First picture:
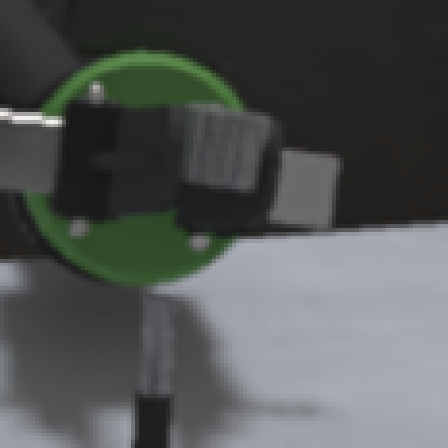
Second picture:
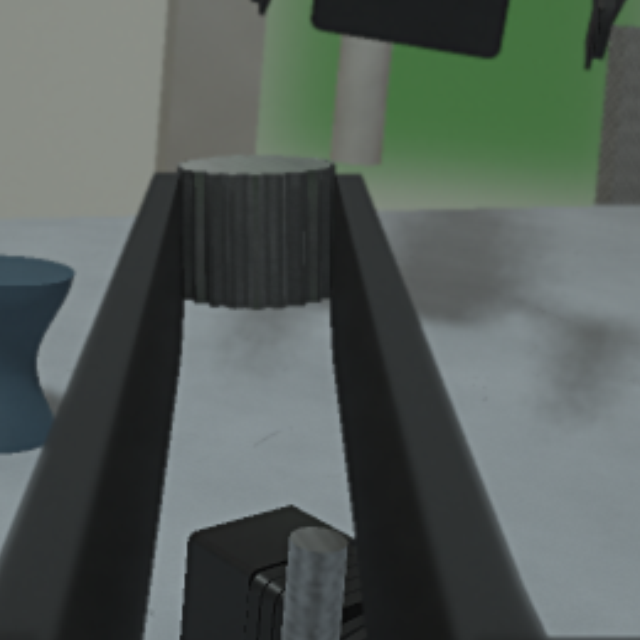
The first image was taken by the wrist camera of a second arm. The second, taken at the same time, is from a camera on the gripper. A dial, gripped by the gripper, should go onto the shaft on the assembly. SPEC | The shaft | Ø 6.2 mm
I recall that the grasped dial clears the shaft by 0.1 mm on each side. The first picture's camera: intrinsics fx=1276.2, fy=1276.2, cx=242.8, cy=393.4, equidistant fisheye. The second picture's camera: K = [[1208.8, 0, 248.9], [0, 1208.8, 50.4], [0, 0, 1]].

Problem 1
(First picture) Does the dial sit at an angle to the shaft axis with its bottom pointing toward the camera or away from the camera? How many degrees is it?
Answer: Toward, 1°

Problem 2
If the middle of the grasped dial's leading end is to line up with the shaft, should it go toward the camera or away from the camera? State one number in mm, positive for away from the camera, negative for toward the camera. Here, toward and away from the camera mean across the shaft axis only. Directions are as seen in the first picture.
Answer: 3.4

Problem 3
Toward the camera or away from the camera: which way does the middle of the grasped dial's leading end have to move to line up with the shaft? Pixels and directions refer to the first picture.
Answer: Away

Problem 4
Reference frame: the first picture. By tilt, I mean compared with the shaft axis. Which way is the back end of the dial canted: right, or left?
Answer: It's canted right.

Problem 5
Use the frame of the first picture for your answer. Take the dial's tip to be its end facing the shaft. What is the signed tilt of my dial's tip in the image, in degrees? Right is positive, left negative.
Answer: -5°
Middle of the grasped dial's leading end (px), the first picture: (215, 181)
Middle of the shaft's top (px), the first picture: (160, 296)
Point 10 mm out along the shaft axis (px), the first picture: (164, 248)
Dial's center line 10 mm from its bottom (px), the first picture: (224, 131)
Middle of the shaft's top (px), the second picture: (318, 539)
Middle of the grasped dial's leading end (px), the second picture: (257, 290)
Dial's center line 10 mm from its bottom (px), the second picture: (256, 200)
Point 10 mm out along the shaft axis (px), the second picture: (326, 447)
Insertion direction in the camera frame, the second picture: [-0.08, 1.00, 0.03]
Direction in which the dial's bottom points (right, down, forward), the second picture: [0.01, 1.00, 0.03]
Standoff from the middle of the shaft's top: 25.1 mm
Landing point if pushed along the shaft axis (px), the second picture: (239, 514)
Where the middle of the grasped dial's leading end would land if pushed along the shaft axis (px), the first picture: (205, 303)
